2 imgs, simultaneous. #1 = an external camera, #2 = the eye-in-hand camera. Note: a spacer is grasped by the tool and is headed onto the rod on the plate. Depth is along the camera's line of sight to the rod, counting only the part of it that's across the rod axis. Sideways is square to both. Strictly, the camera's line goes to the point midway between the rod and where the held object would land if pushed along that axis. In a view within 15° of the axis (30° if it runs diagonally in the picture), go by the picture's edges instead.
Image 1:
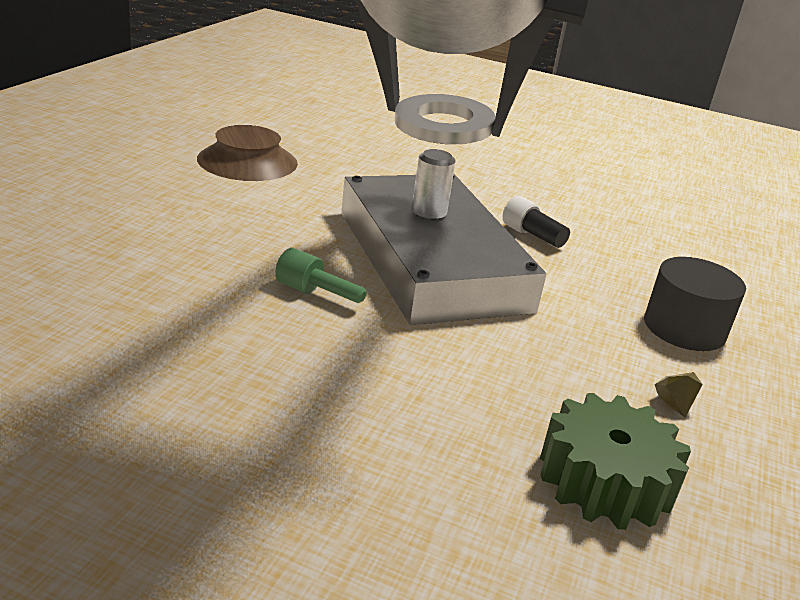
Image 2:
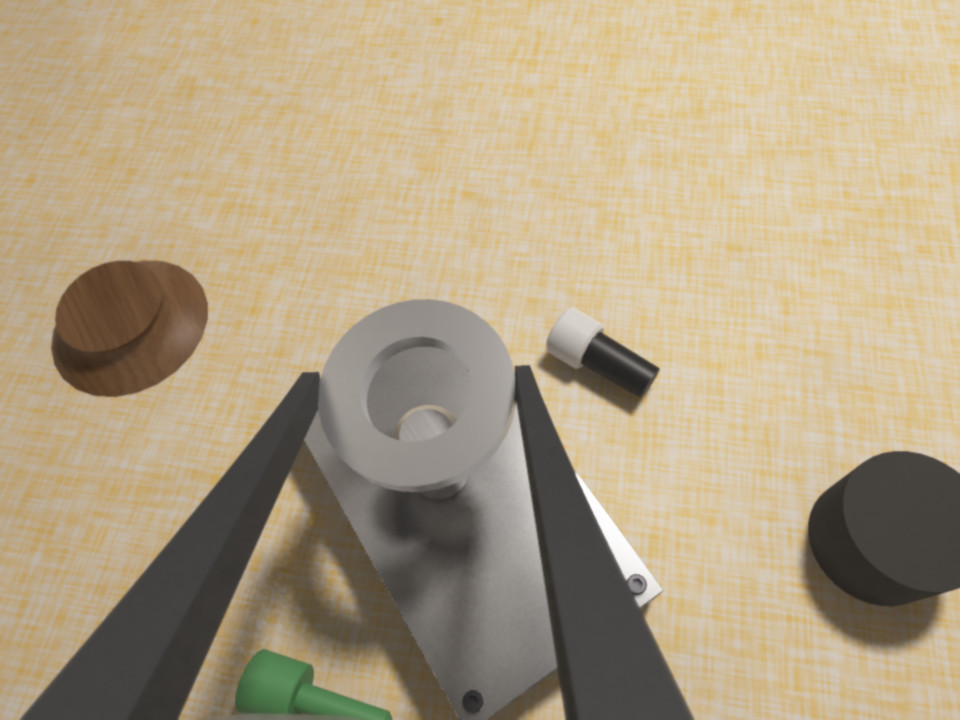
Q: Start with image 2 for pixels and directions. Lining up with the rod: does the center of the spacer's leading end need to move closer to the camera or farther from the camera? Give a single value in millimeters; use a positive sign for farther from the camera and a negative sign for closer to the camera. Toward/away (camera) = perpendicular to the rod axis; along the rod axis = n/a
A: -4
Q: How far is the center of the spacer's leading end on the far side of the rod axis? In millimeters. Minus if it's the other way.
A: 4
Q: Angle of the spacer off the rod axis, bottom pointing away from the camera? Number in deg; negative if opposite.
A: 2
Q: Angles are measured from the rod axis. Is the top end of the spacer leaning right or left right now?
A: Left
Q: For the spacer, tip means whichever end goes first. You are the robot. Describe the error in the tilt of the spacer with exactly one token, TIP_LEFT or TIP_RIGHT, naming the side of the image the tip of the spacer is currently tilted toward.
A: TIP_RIGHT
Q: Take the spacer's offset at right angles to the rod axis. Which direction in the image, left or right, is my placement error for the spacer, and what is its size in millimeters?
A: Right, 2 mm
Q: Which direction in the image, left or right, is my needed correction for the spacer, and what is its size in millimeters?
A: Left, 2 mm
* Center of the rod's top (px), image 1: [437, 154]
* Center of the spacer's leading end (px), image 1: [444, 124]
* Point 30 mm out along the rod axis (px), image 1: [446, 95]
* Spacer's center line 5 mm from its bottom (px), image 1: [445, 114]
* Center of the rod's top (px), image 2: [426, 433]
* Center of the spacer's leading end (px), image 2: [420, 396]
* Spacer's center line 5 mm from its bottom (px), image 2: [416, 389]
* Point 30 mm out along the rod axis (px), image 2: [408, 387]
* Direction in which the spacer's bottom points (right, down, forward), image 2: [0.10, 0.39, 0.91]
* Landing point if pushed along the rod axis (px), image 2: [427, 417]
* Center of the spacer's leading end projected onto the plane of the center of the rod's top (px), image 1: [440, 151]
